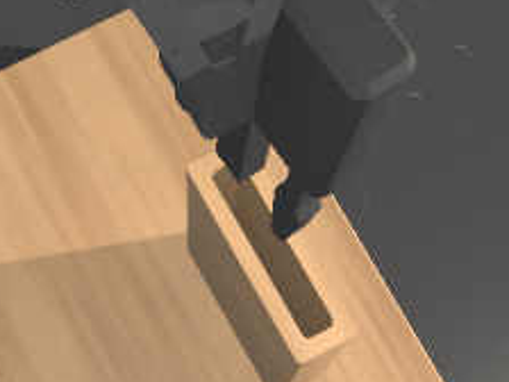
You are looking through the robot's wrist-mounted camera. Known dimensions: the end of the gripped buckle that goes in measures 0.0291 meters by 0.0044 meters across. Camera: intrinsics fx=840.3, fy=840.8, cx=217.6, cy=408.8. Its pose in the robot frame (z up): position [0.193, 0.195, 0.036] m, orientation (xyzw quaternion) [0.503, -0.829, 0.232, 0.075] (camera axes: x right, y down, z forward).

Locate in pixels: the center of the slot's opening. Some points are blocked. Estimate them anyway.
(271, 247)

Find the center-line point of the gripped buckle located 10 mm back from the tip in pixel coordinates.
(245, 128)

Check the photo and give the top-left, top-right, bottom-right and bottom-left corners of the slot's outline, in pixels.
(208, 173), (239, 157), (336, 324), (305, 341)

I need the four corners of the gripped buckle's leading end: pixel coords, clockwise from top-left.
(173, 97), (198, 81), (305, 226), (281, 242)

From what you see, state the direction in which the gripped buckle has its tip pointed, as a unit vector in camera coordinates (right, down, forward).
[-0.05, 0.14, 0.99]

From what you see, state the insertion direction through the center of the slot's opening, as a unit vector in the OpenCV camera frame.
[-0.03, 0.14, 0.99]

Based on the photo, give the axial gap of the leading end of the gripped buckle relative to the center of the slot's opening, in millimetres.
9.7 mm

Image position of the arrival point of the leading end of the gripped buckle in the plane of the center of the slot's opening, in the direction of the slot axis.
(235, 188)

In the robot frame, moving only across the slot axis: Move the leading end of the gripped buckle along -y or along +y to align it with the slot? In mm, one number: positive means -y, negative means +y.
0.2

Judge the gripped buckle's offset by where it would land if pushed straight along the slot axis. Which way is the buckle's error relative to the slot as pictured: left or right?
Left

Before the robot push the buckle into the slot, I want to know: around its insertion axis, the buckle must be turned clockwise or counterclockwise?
Clockwise

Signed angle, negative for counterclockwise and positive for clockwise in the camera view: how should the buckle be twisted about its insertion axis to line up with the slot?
7°

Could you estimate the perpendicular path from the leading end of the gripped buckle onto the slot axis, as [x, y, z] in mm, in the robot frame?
[-10.8, -0.2, 0.1]

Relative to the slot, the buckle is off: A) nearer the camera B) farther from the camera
B

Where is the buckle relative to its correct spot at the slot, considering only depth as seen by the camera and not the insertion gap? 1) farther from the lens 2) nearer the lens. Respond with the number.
1

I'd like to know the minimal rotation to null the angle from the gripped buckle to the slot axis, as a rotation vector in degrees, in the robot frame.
[-1, 1, 0]

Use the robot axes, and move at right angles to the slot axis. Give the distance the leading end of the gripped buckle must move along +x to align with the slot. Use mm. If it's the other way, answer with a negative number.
-10.8

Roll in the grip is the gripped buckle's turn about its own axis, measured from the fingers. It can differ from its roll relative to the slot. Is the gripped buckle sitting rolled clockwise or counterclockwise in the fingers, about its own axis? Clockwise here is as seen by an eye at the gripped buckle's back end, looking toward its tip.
counterclockwise
